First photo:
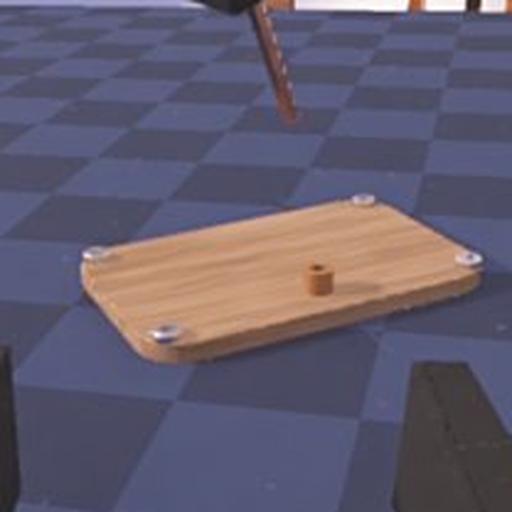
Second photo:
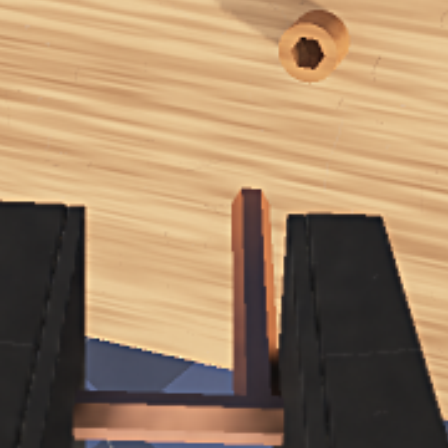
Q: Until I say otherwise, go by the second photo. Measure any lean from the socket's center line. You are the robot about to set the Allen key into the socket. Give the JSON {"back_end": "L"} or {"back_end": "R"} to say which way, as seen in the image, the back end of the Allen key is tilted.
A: {"back_end": "R"}

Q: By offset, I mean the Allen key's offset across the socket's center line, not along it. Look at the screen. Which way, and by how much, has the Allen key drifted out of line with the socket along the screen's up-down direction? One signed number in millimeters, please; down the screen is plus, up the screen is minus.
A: +4 mm

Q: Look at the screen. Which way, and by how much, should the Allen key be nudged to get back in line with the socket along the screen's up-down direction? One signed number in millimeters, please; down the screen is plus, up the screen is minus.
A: -4 mm

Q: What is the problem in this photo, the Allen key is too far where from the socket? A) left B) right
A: B

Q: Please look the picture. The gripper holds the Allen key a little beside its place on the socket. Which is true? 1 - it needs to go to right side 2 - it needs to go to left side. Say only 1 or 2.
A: 2
